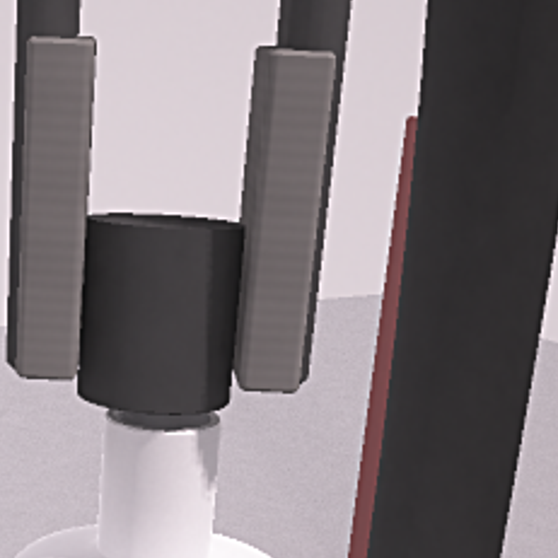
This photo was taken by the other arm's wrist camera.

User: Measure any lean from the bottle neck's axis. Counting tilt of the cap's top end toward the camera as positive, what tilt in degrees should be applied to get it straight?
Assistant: 3°

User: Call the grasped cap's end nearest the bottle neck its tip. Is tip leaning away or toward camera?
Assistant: toward

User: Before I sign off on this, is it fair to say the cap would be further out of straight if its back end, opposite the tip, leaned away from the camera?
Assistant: Yes

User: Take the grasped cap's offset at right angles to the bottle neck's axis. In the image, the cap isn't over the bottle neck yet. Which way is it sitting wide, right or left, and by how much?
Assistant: Left, 1.5 mm

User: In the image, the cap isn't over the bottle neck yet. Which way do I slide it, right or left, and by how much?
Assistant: Right, 1.5 mm
